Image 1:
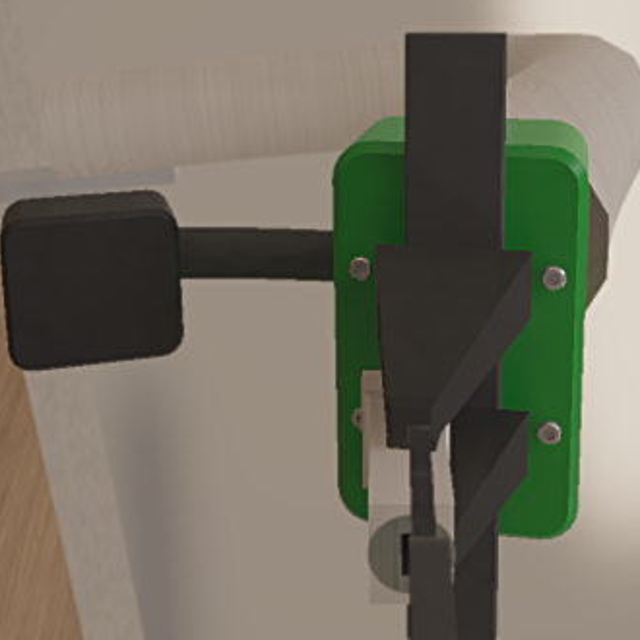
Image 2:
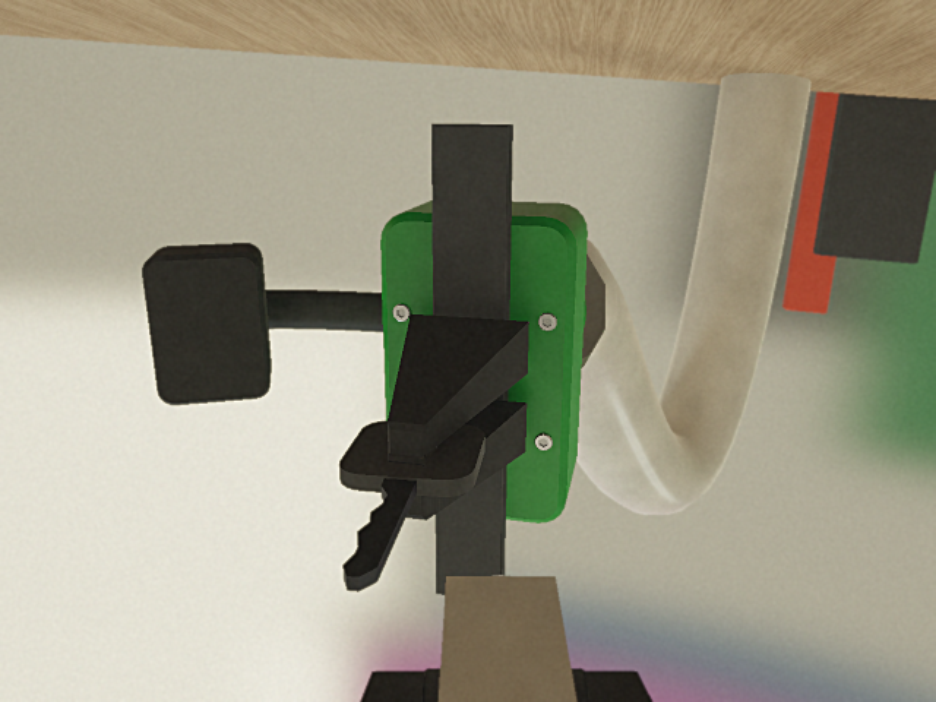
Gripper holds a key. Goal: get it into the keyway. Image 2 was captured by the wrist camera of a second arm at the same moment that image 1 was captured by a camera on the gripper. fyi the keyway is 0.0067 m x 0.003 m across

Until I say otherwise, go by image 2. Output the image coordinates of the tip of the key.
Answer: (352, 584)

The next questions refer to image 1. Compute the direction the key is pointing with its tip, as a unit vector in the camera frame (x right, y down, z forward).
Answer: [0.03, -0.35, 0.94]

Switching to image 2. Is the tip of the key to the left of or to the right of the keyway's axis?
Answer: Left

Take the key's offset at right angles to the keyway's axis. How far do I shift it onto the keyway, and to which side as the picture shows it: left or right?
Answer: 22.6 mm to the right

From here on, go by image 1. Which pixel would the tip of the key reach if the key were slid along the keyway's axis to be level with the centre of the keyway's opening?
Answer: (416, 404)

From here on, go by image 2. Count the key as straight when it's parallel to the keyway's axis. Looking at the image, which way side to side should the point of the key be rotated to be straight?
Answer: Right

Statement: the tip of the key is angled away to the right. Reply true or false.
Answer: false

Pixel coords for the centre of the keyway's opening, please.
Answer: (500, 612)

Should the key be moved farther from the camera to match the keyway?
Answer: No

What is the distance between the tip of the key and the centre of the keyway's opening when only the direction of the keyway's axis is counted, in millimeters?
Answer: 8.3

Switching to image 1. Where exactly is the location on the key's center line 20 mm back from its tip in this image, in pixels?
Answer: (423, 536)

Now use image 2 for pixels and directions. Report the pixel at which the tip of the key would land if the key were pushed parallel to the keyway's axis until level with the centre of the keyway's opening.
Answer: (344, 616)

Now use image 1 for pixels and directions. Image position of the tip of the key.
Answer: (419, 432)

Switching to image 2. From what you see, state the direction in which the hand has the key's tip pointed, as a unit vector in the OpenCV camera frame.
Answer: [-0.14, 0.30, -0.94]

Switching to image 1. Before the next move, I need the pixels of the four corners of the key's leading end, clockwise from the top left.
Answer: (408, 425), (429, 425), (429, 438), (408, 438)

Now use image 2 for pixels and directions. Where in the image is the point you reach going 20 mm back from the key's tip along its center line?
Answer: (383, 520)

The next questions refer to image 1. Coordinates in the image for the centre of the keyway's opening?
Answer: (411, 554)

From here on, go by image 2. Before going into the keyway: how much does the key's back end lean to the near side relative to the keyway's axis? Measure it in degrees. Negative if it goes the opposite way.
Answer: 1

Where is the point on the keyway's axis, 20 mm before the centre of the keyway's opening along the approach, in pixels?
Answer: (496, 540)

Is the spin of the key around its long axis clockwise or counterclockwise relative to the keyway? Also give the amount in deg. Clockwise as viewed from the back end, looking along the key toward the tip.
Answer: 0°
